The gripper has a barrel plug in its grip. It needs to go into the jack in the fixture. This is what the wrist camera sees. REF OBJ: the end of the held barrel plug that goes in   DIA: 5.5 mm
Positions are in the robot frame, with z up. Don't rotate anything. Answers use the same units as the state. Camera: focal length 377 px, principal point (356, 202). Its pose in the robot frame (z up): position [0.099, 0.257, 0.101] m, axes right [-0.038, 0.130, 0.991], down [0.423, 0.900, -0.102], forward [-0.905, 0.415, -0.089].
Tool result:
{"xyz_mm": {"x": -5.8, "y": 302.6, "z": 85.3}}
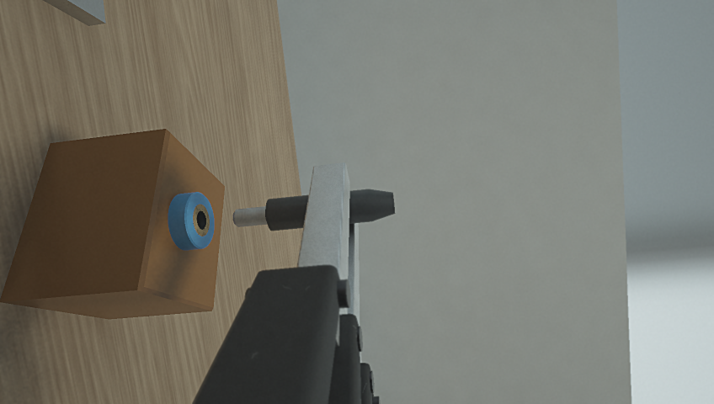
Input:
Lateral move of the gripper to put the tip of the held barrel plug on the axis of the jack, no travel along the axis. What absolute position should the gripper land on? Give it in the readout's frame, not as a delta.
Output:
{"x": -5.6, "y": 302.0, "z": 85.3}
